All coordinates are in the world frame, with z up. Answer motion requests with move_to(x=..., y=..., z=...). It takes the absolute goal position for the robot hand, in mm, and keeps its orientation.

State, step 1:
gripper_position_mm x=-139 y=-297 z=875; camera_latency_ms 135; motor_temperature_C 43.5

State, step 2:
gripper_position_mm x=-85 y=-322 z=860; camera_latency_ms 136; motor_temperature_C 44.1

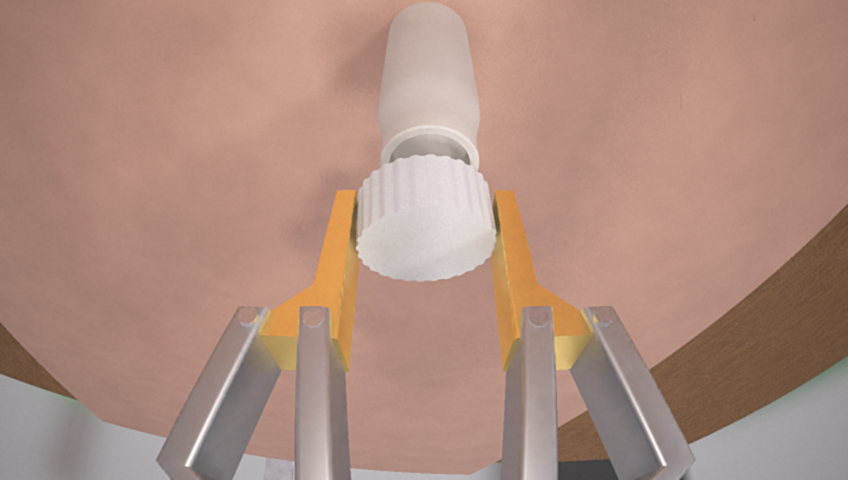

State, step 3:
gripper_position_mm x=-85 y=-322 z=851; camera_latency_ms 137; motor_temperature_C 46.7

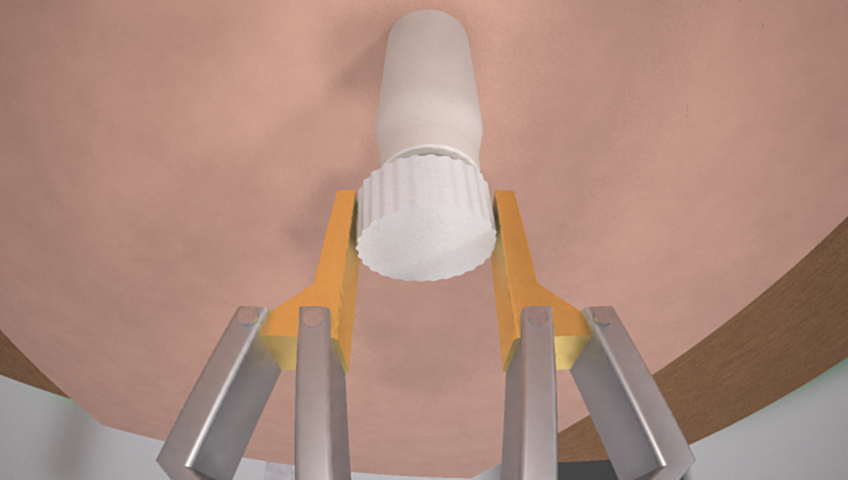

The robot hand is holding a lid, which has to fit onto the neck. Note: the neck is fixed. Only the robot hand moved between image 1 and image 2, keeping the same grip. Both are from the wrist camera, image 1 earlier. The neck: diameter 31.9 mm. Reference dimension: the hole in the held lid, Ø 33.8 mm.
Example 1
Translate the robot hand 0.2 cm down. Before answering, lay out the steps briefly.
Now at x=-85 y=-322 z=851
Move by x=0 y=0 z=-2
x: -85 + 0 = -85
y: -322 + 0 = -322
z: 851 - 2 = 849
Answer: move_to(x=-85, y=-322, z=849)
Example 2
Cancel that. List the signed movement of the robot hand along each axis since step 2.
x=0 y=0 z=-9
